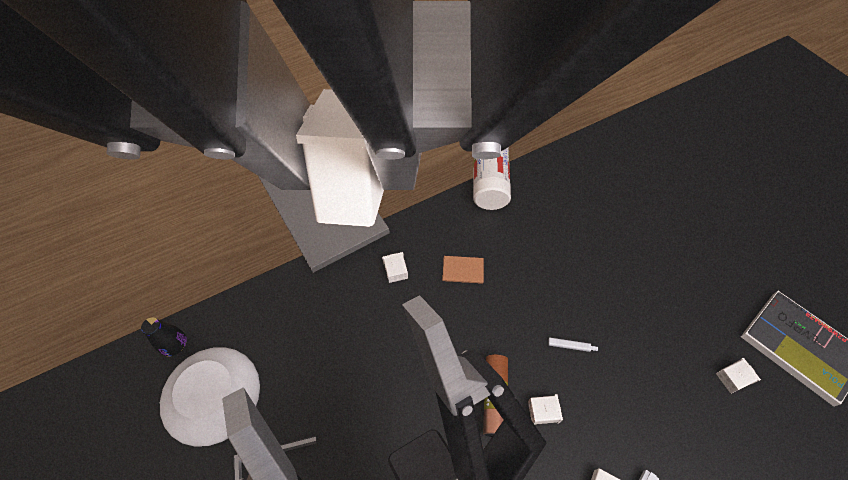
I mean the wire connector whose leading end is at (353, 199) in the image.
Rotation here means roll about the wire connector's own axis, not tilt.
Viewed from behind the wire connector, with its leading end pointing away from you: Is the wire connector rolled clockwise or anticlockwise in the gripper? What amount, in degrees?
6° clockwise

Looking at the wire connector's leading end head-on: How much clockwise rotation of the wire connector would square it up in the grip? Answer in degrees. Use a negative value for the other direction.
+6
